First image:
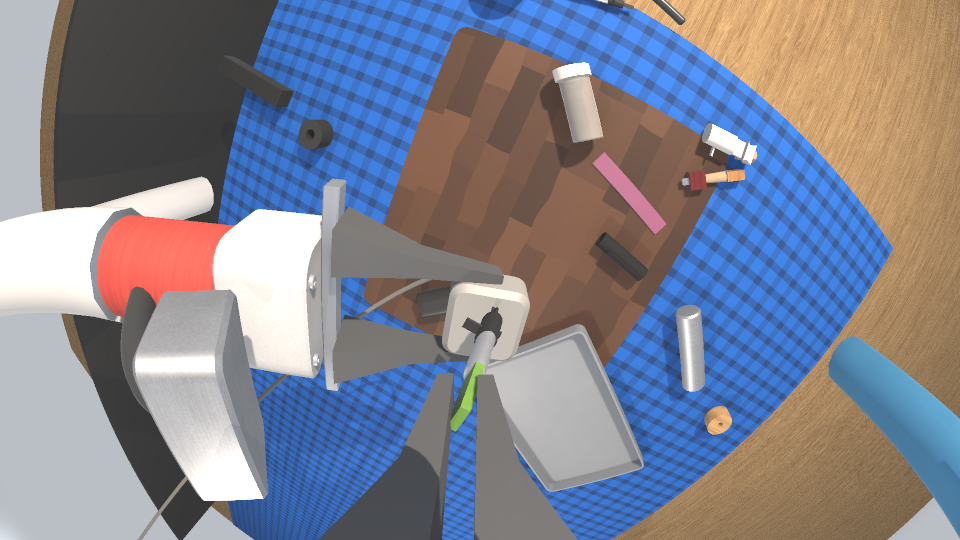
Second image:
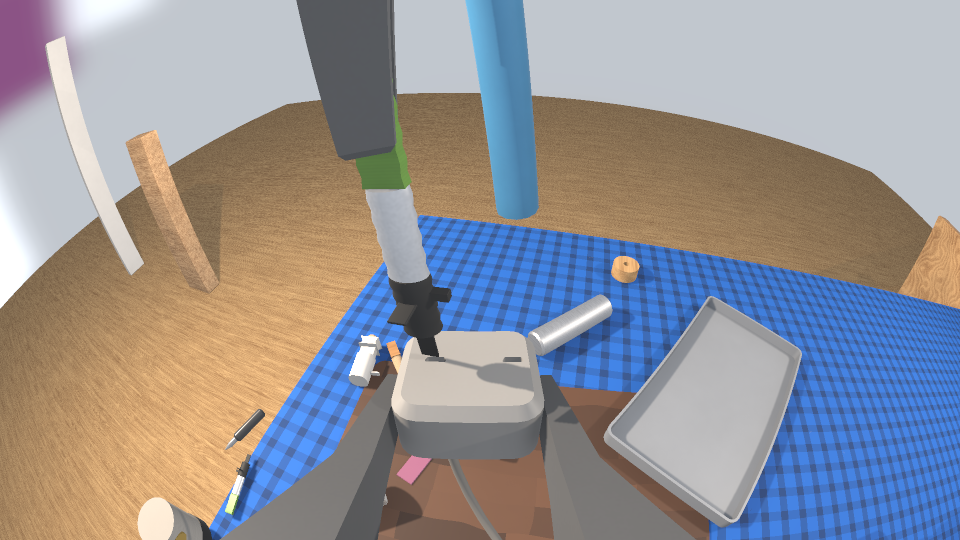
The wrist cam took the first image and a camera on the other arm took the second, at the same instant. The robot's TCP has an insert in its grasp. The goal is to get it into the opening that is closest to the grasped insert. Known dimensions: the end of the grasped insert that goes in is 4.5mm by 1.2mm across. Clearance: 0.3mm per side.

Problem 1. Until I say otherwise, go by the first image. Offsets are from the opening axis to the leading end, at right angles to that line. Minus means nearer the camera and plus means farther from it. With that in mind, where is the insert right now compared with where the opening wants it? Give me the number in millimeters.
-0.9 mm

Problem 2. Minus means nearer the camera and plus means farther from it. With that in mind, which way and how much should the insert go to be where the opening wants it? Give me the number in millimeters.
+0.9 mm

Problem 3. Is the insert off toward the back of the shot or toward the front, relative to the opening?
Toward the front

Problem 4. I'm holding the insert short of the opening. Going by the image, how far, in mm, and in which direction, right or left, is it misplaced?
0.9 mm, right

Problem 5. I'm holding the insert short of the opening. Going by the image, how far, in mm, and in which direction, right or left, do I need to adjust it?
0.9 mm, left

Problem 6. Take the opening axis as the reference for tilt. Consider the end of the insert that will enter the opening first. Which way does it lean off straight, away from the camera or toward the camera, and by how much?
Away from the camera, 8°

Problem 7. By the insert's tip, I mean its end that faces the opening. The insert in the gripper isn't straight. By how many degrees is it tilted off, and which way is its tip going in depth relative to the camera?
8°, tip away from the camera

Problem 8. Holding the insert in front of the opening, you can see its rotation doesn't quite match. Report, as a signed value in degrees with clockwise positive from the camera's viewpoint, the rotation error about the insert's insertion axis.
+16 degrees

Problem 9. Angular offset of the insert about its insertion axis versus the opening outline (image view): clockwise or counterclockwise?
clockwise

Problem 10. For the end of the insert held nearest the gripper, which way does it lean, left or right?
left
